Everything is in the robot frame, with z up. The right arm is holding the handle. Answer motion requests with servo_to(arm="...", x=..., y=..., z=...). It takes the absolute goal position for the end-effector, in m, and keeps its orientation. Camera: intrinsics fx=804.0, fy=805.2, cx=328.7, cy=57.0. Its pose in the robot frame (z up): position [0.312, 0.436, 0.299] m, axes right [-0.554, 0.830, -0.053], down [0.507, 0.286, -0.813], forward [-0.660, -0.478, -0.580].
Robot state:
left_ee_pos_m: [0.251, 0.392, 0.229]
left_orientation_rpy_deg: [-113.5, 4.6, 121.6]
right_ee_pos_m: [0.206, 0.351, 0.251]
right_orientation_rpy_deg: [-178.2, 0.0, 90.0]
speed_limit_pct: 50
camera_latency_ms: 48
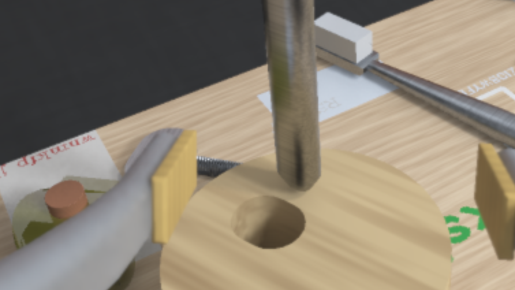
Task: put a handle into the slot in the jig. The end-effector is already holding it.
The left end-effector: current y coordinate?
0.392 m
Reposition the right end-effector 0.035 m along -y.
servo_to(arm="right", x=0.206, y=0.316, z=0.251)
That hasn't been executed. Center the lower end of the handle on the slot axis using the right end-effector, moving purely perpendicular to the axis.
servo_to(arm="right", x=0.218, y=0.350, z=0.251)
